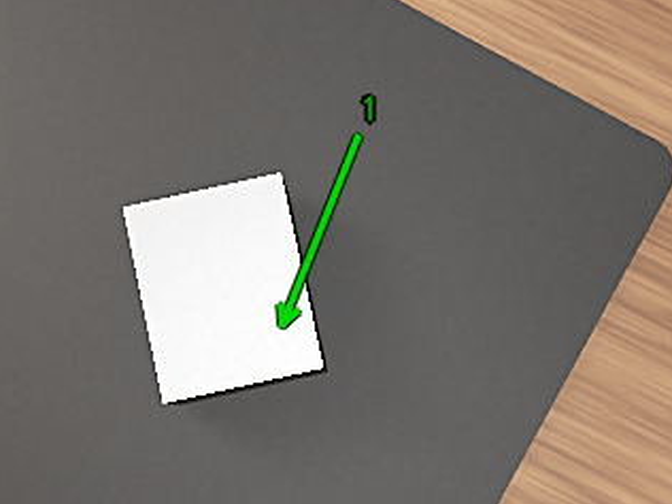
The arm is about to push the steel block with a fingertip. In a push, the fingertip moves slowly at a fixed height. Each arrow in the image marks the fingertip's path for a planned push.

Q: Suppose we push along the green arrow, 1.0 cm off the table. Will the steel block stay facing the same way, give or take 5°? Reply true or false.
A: false

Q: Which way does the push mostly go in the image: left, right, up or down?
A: down
